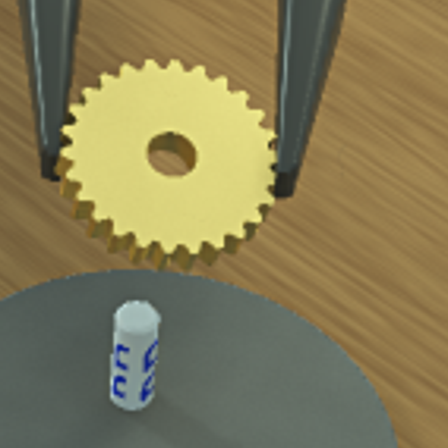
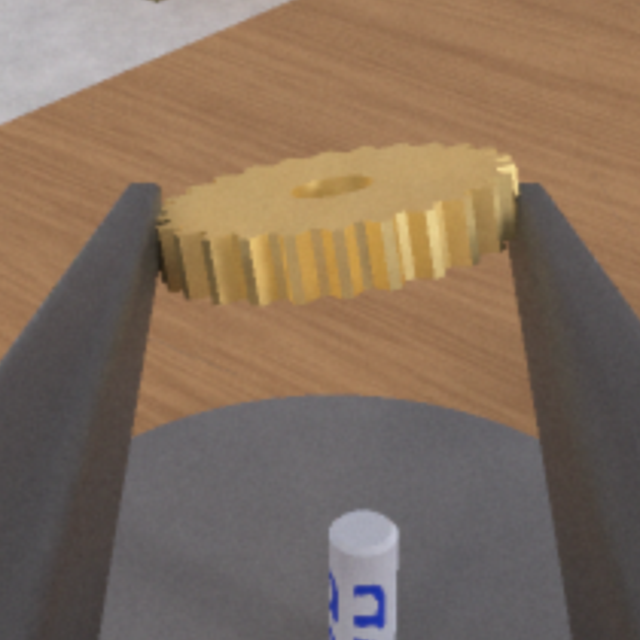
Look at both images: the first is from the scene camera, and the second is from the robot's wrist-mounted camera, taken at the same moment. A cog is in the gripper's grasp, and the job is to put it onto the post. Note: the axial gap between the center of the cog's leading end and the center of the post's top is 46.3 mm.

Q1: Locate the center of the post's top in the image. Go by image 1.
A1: [137, 314]
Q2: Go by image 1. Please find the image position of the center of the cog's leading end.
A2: [164, 173]
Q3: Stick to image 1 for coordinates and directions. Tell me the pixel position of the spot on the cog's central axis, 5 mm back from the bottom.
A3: [168, 161]
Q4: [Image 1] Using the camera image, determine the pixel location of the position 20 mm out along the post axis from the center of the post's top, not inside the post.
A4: [142, 254]
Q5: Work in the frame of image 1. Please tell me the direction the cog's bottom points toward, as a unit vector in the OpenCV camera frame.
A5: [-0.14, 0.47, 0.87]
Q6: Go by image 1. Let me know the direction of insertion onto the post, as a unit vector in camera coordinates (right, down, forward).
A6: [-0.01, 0.70, 0.72]
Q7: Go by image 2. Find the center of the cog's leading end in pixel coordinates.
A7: [341, 247]
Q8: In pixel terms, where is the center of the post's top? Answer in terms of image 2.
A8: [363, 528]
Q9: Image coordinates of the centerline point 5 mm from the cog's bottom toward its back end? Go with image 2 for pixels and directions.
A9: [335, 210]
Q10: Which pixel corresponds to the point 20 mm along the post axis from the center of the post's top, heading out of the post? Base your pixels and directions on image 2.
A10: [364, 415]
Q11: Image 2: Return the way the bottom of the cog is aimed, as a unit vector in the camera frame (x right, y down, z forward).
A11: [0.15, 0.96, 0.25]
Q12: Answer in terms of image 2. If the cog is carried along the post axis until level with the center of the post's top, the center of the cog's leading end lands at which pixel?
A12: [340, 526]
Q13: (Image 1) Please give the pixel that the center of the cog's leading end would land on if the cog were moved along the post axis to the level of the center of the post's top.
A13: [151, 317]
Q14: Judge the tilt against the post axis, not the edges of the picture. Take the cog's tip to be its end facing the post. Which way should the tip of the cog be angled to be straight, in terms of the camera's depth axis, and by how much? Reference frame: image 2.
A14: Away from the camera, 15°
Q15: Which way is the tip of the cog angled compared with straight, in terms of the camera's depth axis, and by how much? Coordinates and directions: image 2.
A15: Toward the camera, 15°
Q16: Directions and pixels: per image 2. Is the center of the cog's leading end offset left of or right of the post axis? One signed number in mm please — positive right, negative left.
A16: -3.3
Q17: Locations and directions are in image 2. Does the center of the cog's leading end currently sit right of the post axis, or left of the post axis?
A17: Left
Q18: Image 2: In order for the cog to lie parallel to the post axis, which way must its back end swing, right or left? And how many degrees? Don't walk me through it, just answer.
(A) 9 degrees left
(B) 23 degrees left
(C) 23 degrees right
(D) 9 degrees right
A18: D
